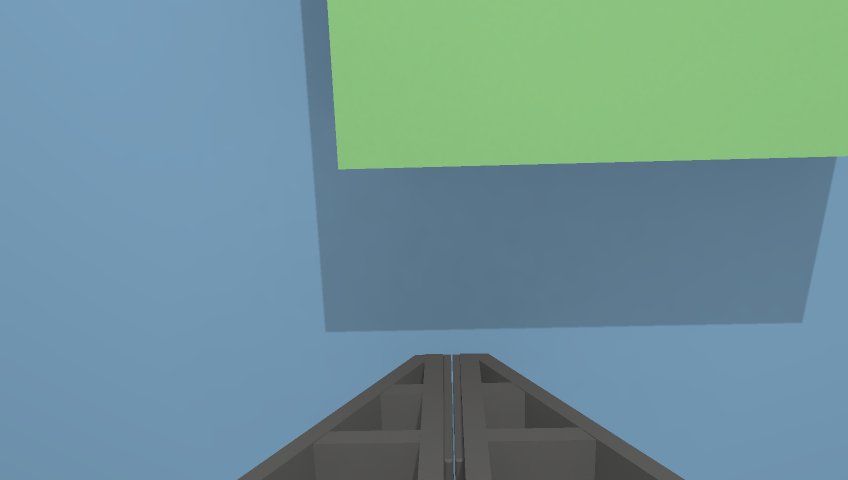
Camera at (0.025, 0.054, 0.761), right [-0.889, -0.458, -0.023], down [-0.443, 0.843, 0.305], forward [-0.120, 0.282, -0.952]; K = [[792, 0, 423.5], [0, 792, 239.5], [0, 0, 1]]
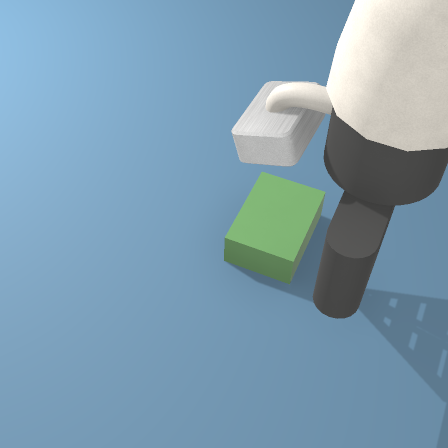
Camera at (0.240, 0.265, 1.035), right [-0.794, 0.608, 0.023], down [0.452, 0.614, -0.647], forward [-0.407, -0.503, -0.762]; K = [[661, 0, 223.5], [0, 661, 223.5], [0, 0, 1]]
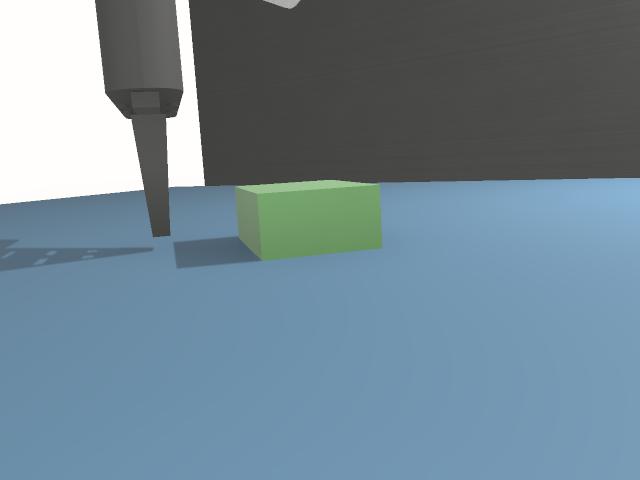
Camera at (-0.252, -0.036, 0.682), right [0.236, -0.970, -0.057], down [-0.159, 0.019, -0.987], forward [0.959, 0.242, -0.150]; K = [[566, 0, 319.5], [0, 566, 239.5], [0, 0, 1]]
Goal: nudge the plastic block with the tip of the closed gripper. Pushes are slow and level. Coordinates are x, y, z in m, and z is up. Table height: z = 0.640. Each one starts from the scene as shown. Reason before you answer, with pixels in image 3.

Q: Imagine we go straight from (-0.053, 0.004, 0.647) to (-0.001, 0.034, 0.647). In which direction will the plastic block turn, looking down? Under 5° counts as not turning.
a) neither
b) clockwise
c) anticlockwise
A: Center of mass: (301, 214)
Path: (347, 249) to (306, 230)
The line of the push goes through the center of mass.
That leaves almost no lever to turn it.
Answer: a

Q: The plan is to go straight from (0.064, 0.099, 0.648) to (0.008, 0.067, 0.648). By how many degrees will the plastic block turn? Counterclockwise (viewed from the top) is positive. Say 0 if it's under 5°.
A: Center of mass: (301, 214)
Path: (230, 215) to (245, 227)
Looking along the push, its line passes 0.025 m right of the center of mass.
Pushing on the right turns it counterclockwise.
Answer: 28

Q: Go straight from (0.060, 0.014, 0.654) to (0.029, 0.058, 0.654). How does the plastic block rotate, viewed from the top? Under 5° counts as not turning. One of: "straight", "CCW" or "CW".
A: Center of mass: (301, 214)
Path: (367, 202) to (275, 210)
Looking along the push, its line passes 0.030 m right of the center of mass.
Pushing on the right turns it counterclockwise.
Answer: CCW

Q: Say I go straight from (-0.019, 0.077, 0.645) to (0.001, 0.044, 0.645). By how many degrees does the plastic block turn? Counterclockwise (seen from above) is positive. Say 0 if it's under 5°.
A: Center of mass: (301, 214)
Path: (204, 241) to (285, 233)
Looking along the push, its line passes 0.001 m right of the center of mass.
That leaves almost no lever to turn it.
Answer: 0

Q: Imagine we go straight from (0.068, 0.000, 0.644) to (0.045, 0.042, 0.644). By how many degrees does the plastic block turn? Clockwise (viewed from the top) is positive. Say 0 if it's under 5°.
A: Center of mass: (301, 214)
Path: (395, 216) to (312, 223)
Looking along the push, its line passes 0.036 m right of the center of mass.
Pushing on the right turns it counterclockwise.
Answer: -15

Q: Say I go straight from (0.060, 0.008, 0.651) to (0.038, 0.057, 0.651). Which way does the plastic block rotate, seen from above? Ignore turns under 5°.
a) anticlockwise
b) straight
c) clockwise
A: Center of mass: (301, 214)
Path: (379, 207) to (282, 214)
Looking along the push, its line passes 0.037 m right of the center of mass.
Pushing on the right turns it counterclockwise.
Answer: a
